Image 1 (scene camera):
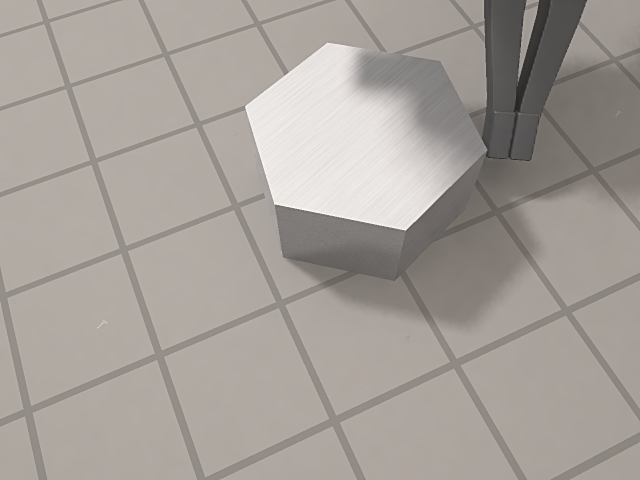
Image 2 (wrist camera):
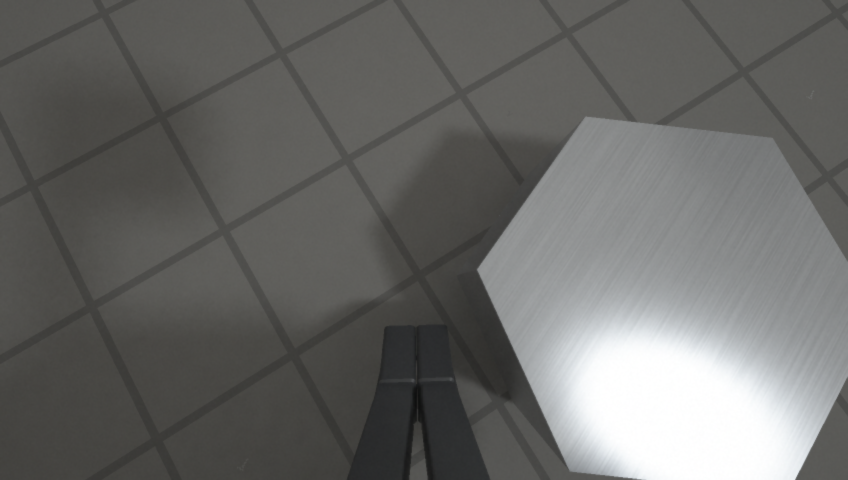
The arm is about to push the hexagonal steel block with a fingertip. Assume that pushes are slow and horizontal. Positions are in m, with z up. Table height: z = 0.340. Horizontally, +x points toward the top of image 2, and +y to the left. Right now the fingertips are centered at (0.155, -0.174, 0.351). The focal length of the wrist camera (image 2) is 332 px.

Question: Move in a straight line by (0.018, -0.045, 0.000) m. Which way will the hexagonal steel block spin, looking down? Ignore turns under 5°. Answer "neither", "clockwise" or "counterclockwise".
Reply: clockwise

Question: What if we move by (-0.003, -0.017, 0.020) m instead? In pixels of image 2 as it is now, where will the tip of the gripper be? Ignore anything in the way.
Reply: (488, 376)

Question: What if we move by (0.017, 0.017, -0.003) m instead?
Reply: (359, 288)

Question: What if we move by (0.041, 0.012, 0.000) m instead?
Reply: (378, 208)

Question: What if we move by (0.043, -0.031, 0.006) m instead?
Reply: (524, 194)
